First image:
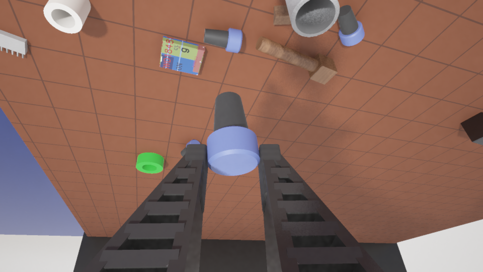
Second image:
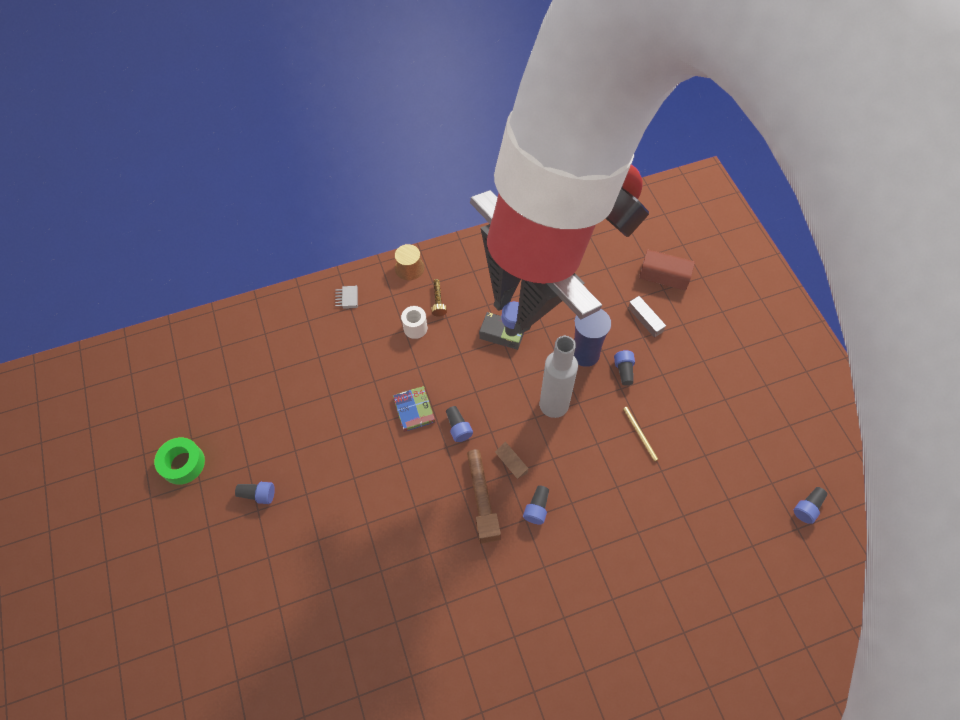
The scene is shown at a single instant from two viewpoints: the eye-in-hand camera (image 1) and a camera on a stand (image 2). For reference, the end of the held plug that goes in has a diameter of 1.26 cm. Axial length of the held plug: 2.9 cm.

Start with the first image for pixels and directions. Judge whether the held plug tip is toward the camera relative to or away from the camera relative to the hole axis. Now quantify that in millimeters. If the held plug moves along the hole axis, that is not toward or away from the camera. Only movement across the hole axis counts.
away, 21.8 mm

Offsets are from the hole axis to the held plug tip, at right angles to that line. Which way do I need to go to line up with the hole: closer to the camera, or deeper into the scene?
Closer to the camera.

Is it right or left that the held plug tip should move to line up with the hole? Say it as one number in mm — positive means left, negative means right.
-34.8
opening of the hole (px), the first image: (315, 17)
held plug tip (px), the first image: (228, 100)
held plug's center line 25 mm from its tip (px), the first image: (233, 156)
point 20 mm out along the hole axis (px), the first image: (329, 58)
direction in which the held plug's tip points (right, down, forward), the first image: [-0.10, -0.83, 0.55]
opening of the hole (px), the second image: (565, 344)
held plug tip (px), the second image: (511, 330)
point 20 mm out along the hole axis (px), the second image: (567, 331)
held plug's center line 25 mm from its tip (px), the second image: (514, 314)
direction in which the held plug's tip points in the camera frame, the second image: [-0.03, 0.43, 0.90]
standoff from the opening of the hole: 10.2 mm
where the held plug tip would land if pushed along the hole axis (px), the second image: (511, 337)
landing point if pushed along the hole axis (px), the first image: (227, 82)
